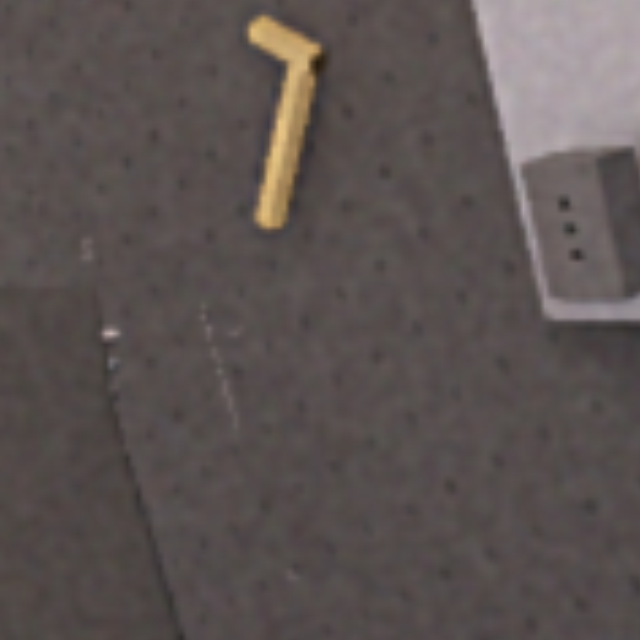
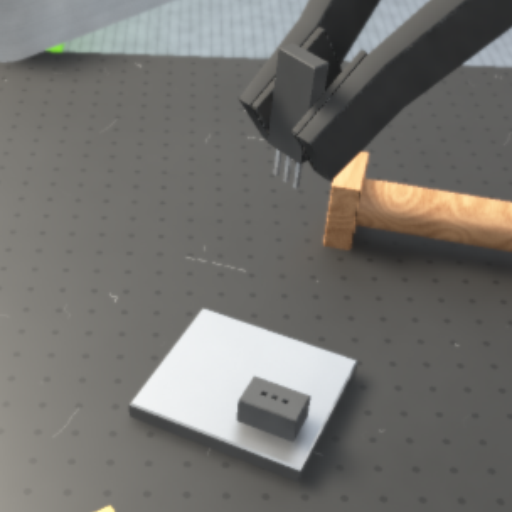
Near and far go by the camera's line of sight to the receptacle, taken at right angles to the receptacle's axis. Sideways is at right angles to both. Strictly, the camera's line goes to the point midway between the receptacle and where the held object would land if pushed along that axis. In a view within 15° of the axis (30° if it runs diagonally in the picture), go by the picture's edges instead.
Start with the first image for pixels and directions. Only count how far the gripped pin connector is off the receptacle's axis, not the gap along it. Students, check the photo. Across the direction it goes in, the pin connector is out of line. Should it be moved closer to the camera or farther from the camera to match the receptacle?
Closer
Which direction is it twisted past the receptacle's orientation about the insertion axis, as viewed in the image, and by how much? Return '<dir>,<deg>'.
clockwise,23
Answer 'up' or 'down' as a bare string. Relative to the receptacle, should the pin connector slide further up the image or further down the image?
down
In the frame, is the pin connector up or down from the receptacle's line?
It's up from the line in the frame.
